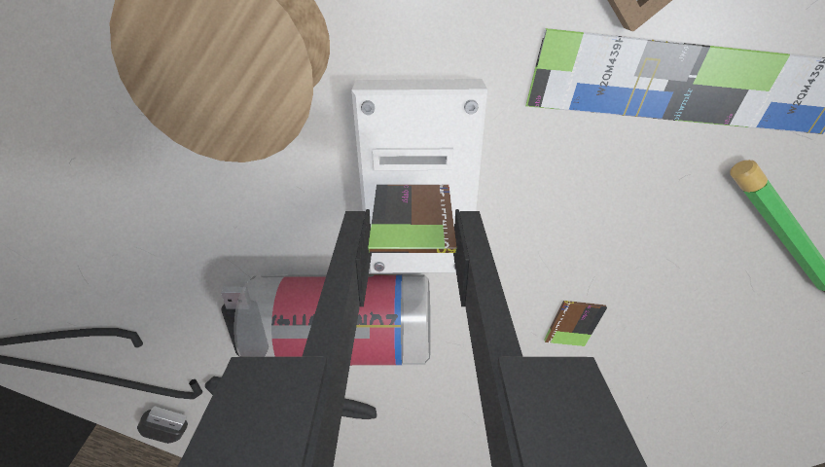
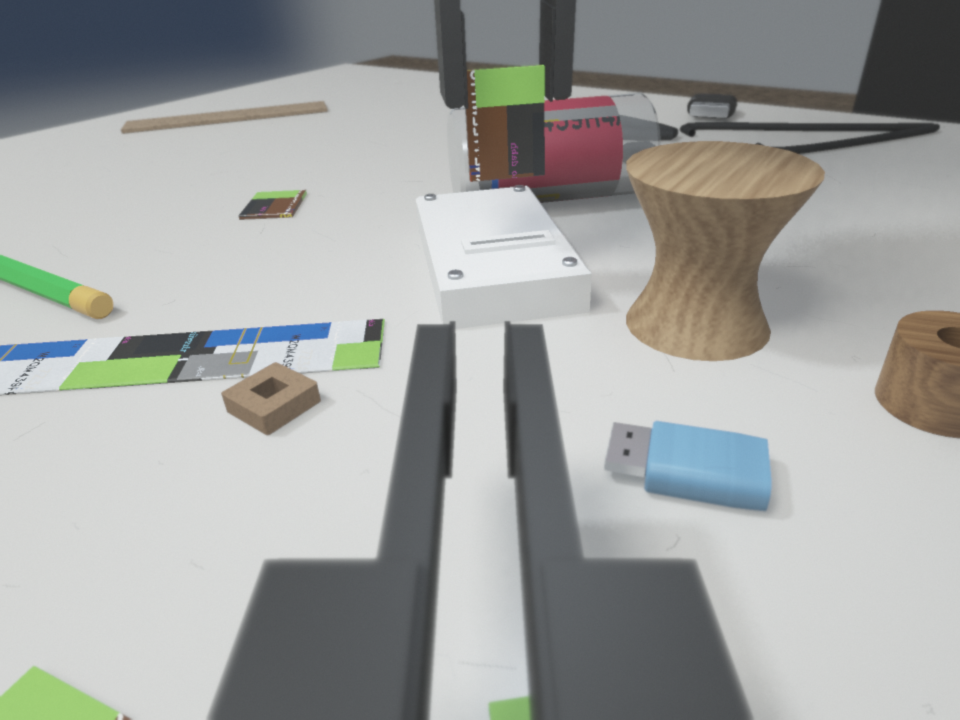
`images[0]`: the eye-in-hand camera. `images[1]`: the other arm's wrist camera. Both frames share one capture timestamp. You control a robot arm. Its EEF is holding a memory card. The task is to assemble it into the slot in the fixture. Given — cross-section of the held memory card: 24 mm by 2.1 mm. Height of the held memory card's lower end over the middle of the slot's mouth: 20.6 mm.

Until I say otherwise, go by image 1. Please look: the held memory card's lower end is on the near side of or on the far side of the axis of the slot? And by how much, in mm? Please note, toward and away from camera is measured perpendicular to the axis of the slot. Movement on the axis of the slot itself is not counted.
near side, 0.1 mm
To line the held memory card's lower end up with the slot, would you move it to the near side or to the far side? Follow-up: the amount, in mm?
far side, 0.1 mm
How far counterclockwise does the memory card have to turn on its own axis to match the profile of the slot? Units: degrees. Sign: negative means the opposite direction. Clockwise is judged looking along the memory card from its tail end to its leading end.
0
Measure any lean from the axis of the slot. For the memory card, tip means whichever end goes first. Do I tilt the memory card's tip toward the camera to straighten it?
No.
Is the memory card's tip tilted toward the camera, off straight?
Yes.
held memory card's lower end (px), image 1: (412, 186)
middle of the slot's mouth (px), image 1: (412, 160)
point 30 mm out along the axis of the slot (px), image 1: (412, 201)
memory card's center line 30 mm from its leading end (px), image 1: (412, 245)
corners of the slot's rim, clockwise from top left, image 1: (378, 156), (446, 156), (446, 164), (379, 165)
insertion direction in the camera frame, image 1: [0.00, -0.57, 0.82]
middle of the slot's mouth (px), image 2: (508, 238)
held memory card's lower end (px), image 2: (507, 177)
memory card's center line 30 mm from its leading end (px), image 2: (503, 75)
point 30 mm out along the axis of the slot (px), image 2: (506, 147)
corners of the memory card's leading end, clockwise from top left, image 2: (469, 180), (543, 173), (544, 175), (470, 182)
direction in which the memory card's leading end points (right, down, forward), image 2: [0.05, 0.88, 0.48]
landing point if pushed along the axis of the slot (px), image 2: (508, 239)
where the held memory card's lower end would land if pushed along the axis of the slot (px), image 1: (412, 160)
